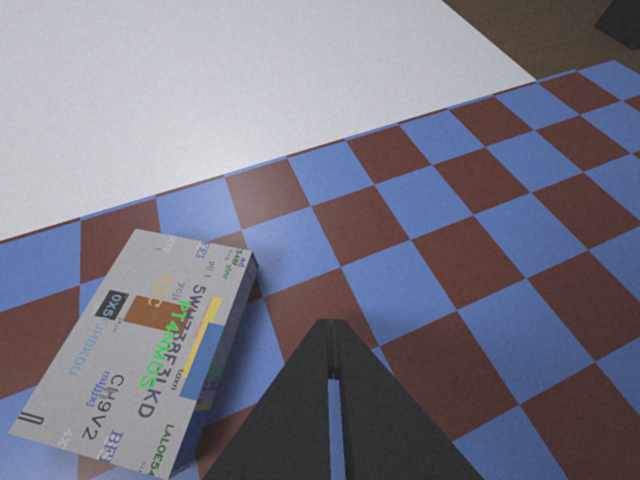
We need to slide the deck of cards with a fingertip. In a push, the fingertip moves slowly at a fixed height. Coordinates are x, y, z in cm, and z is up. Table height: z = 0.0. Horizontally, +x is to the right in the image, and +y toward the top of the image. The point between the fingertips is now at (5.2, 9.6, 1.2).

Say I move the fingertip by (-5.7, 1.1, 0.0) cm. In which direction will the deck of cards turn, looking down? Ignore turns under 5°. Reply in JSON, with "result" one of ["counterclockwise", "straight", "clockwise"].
{"result": "counterclockwise"}
